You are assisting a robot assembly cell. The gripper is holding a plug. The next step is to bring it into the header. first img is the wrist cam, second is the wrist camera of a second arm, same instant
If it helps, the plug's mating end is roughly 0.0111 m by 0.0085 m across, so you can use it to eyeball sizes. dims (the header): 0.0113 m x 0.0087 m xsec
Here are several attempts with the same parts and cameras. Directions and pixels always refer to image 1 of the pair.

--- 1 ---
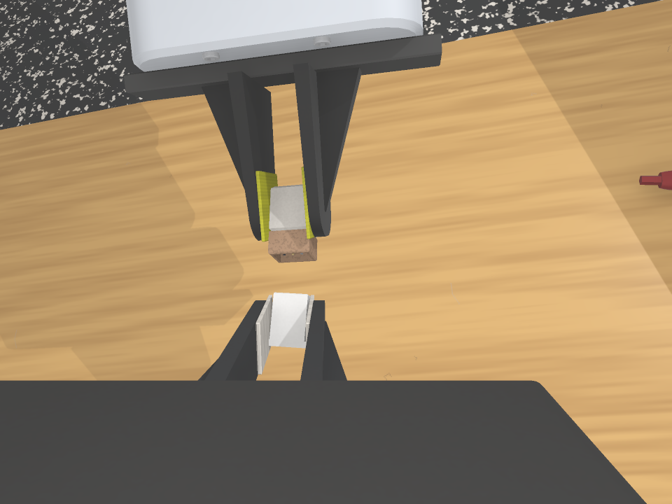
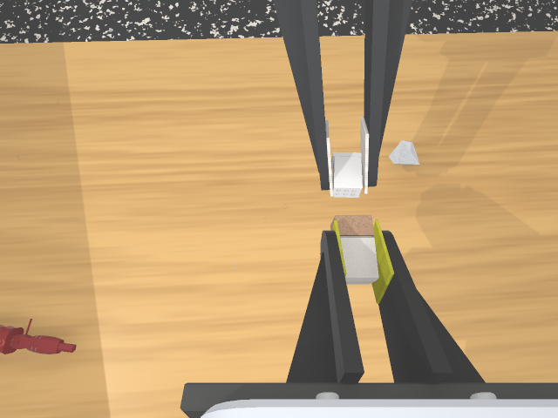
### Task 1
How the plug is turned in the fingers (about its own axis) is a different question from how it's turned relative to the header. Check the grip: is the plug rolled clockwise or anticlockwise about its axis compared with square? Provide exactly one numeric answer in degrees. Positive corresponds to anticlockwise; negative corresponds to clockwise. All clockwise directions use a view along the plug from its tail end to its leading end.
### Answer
6

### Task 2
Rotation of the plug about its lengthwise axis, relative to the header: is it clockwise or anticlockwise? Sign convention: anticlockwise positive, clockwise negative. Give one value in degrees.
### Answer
-5

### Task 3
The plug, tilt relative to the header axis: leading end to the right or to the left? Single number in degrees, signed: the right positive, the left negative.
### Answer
3

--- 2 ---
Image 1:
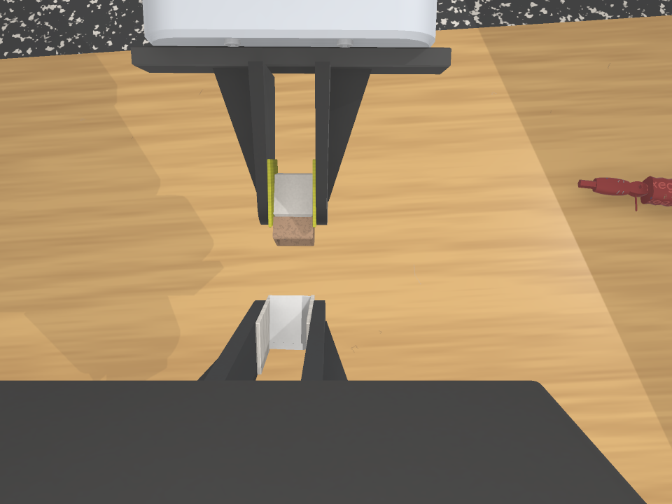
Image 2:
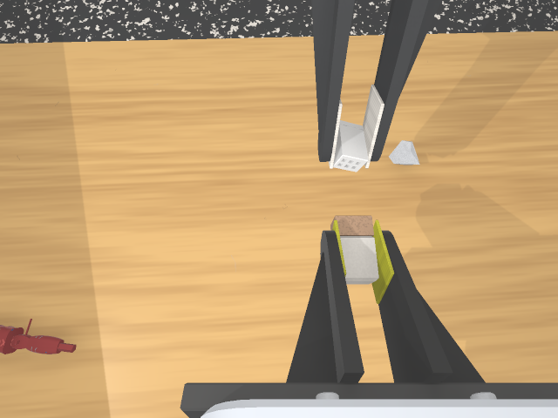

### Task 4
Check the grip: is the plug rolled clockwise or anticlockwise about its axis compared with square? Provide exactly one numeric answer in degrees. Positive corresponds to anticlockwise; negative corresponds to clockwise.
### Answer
18

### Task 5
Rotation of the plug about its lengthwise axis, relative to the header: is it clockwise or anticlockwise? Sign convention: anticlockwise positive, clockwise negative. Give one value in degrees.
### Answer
18

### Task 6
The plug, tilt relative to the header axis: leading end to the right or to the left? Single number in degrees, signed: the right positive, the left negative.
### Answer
0
